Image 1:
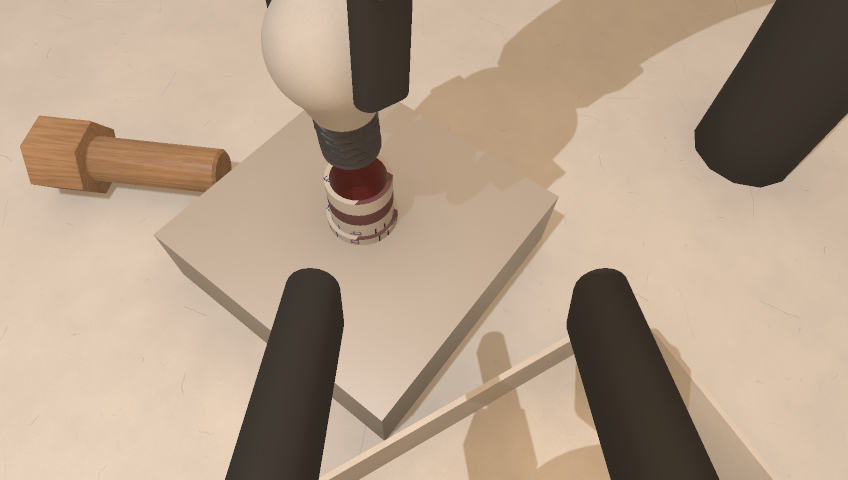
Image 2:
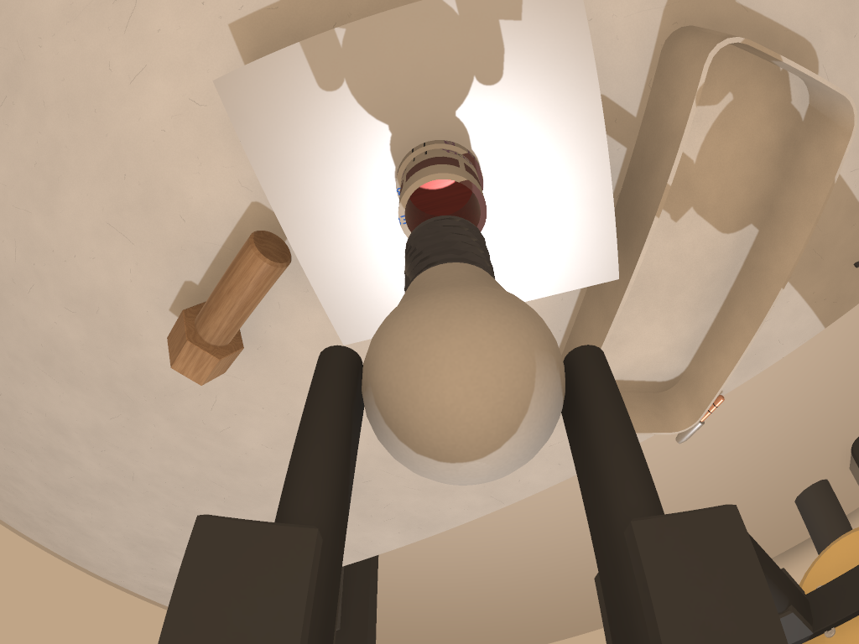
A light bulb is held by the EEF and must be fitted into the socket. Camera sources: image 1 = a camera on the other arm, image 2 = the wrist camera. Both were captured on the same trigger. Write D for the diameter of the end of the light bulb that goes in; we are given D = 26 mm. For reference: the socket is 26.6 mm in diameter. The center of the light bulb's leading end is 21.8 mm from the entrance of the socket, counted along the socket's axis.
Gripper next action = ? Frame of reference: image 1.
Swing the light bulb's back end 3° farther from the camera, pivoting on its leading end. Move the light bulb 1 mm right and 1 mm farther from the camera. Then push it straight in.

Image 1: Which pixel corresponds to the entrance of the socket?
x=358, y=176

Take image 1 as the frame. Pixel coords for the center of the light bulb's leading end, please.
x=351, y=146

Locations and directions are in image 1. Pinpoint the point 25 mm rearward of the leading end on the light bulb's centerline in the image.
x=344, y=106

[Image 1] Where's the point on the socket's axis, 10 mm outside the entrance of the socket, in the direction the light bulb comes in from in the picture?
x=356, y=162

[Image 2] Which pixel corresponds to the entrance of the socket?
x=442, y=214

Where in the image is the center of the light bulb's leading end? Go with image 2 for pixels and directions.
x=445, y=249

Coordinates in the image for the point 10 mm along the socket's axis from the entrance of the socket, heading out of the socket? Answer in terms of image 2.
x=444, y=227

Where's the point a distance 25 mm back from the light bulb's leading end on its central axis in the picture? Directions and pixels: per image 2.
x=452, y=299

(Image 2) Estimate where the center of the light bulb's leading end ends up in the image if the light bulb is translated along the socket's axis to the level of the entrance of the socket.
x=442, y=218

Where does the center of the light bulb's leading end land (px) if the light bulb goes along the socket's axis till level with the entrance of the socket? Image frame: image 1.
x=355, y=177

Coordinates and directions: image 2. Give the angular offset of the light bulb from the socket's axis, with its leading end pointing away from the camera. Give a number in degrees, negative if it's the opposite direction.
-3

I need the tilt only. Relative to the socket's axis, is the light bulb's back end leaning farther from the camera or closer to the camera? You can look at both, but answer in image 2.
farther
